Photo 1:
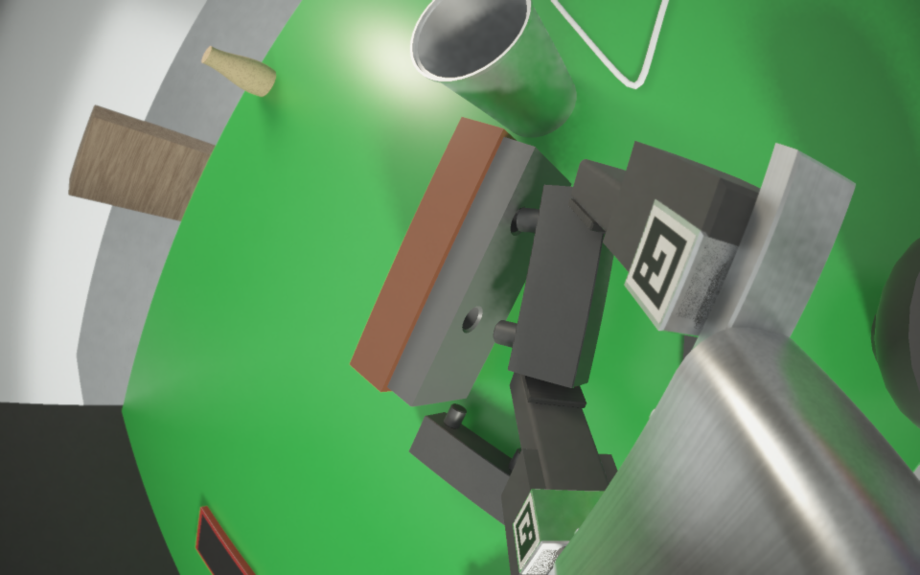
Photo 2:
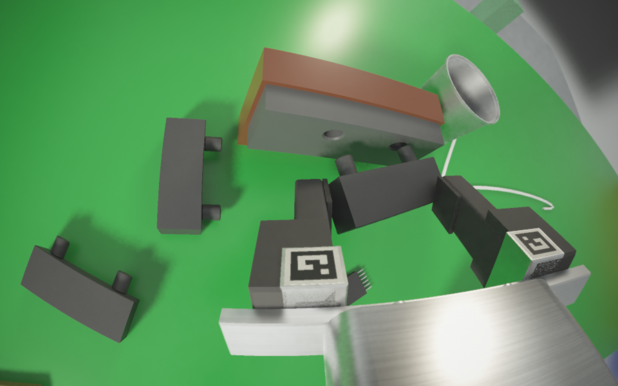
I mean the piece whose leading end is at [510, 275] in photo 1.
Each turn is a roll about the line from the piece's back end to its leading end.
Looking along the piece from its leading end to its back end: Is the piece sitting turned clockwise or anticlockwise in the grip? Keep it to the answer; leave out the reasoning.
Anticlockwise

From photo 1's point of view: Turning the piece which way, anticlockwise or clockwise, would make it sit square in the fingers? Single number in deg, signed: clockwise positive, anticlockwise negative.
-21
